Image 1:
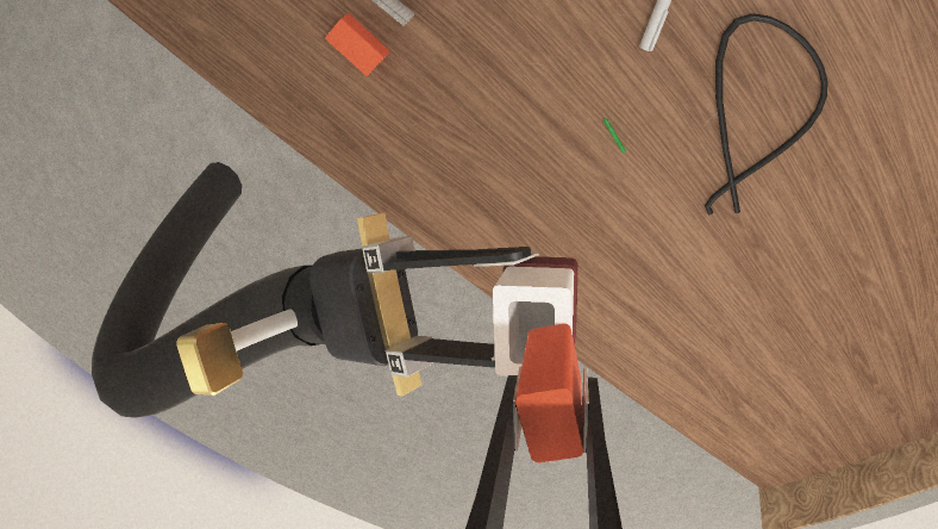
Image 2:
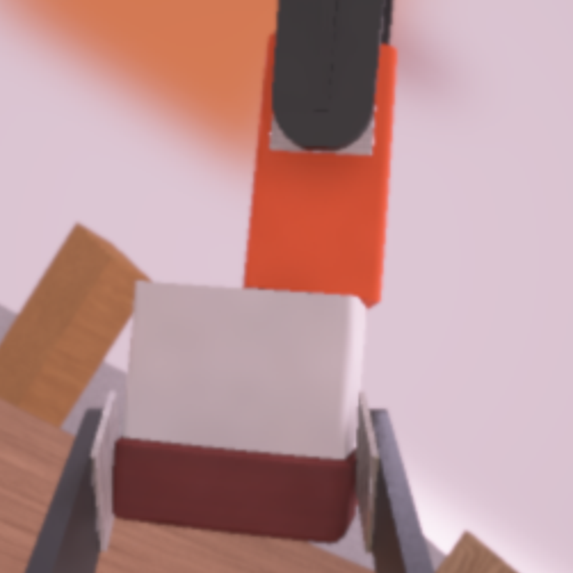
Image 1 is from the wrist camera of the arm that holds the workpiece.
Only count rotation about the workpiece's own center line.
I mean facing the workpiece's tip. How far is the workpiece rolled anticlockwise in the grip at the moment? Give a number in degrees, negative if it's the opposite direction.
-12

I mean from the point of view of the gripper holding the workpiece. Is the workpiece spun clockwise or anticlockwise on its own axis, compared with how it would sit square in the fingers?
Anticlockwise

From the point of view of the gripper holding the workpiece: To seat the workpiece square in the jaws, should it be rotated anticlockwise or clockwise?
Clockwise
